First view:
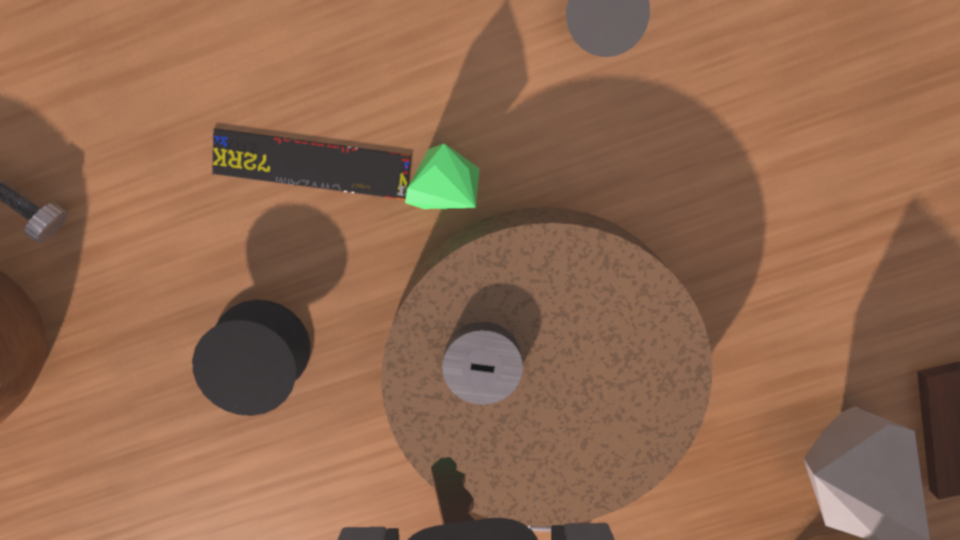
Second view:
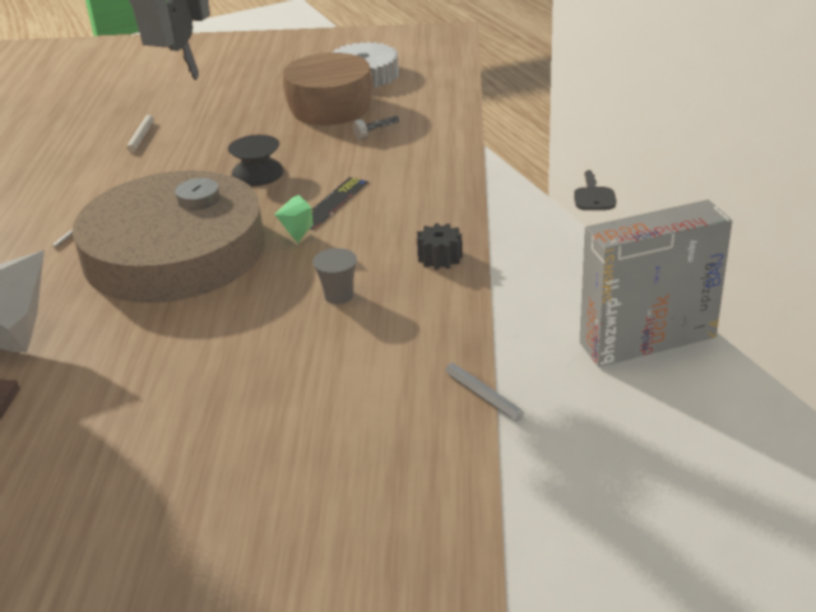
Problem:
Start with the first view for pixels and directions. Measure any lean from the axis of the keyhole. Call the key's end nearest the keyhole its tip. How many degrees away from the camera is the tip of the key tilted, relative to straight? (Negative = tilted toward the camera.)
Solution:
-2°
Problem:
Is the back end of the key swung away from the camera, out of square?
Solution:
Yes
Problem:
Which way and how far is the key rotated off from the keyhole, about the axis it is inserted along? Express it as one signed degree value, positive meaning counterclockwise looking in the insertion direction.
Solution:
+9°
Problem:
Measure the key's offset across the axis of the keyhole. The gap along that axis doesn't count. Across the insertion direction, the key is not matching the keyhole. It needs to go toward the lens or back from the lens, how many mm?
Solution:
Back from the lens, 7.5 mm.
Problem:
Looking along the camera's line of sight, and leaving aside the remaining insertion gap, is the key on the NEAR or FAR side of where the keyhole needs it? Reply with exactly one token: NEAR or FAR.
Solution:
NEAR
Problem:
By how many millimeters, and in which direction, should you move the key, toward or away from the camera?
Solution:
7.5 mm away from the camera
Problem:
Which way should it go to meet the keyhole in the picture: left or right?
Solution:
Right
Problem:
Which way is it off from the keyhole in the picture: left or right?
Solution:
Left
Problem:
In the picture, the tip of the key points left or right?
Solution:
left
